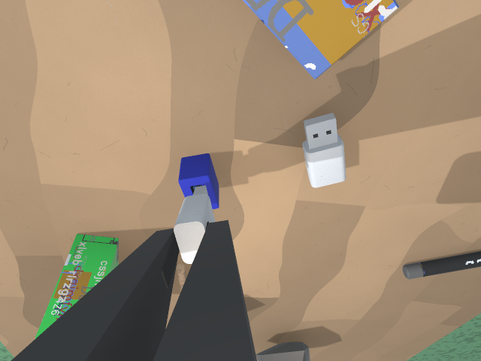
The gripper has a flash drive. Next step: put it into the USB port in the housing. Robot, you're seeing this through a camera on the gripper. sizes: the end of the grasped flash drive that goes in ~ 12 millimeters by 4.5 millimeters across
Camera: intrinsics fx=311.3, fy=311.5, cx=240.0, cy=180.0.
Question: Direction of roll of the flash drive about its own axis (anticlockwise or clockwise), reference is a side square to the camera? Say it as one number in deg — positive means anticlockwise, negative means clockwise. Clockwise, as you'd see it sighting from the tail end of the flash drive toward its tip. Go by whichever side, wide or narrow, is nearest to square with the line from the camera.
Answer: 25

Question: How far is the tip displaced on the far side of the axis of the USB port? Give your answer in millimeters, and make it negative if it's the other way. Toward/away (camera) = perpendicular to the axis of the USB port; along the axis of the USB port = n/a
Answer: -0.4

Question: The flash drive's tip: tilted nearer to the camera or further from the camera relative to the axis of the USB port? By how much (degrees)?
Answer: 20° further

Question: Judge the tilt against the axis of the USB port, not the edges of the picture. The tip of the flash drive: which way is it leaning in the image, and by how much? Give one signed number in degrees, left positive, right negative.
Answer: -5°

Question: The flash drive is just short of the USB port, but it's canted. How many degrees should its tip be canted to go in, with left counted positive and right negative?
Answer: +5°

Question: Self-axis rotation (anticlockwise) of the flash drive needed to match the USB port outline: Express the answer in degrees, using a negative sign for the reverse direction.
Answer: 0

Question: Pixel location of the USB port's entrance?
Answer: (199, 195)

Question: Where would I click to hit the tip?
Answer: (203, 198)

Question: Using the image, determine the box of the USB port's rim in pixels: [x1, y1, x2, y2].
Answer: [189, 184, 208, 206]

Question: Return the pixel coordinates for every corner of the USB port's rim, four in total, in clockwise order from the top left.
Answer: (189, 186), (201, 184), (208, 204), (197, 206)

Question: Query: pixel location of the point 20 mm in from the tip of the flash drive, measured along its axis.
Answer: (197, 223)

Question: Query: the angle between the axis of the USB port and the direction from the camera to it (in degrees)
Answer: 46

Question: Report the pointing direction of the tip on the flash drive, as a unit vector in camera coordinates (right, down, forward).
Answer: [0.00, -0.39, 0.92]

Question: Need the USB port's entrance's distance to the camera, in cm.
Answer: 13.5 cm

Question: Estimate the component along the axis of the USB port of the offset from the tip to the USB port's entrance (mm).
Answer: 2.1

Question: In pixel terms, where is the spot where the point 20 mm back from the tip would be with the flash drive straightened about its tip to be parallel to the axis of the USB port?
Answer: (202, 237)

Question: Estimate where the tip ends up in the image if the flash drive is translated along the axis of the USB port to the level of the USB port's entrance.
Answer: (203, 195)
